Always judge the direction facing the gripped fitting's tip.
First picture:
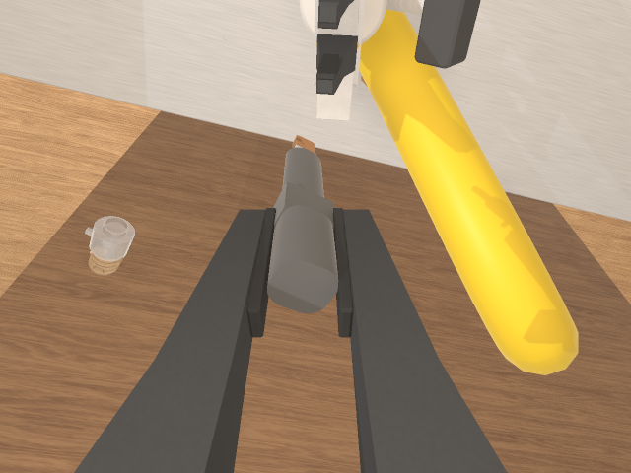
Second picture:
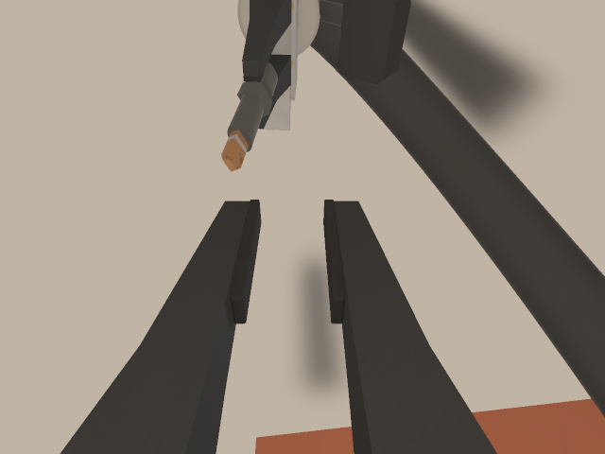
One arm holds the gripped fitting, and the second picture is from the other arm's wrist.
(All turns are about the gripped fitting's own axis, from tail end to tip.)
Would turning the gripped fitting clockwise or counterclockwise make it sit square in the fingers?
clockwise

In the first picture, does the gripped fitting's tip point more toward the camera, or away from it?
away
